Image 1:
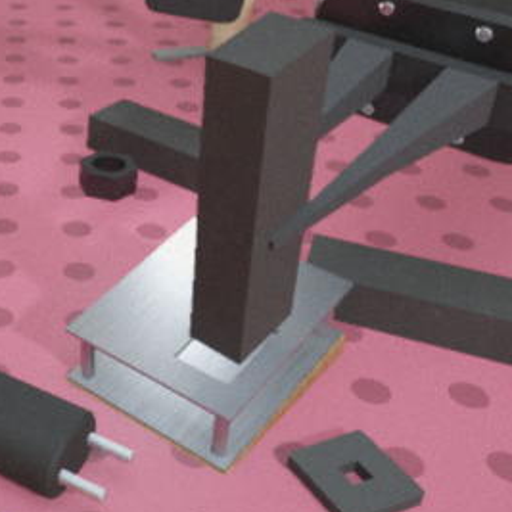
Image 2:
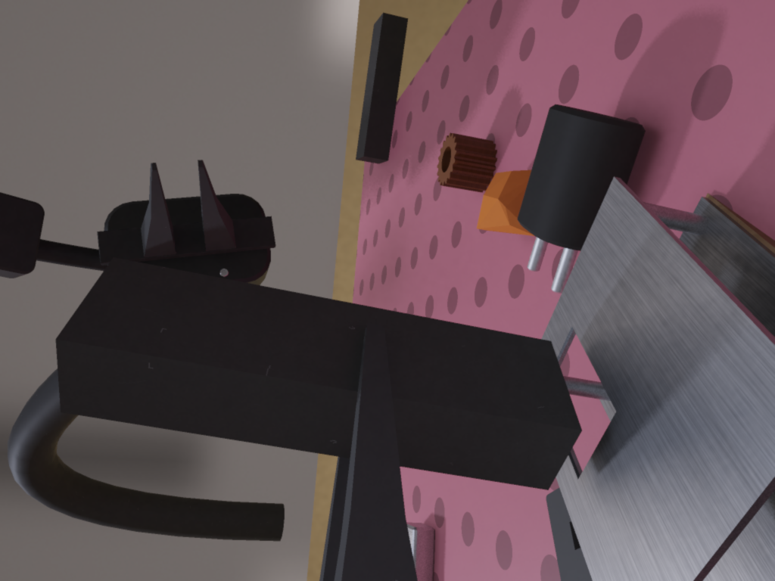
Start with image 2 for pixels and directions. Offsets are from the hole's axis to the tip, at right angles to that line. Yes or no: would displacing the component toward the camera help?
No
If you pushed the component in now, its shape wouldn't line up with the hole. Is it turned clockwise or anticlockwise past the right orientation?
It's turned clockwise past it.
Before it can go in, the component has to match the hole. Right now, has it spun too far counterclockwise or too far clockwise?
clockwise
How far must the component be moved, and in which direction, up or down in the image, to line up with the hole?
4.1 mm up
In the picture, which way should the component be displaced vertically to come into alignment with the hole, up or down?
Up
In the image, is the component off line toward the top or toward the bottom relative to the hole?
Toward the bottom
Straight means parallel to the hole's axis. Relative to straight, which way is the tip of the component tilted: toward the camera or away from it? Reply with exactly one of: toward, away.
toward
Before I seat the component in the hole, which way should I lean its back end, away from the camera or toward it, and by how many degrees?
Toward the camera, by 2.0 degrees.
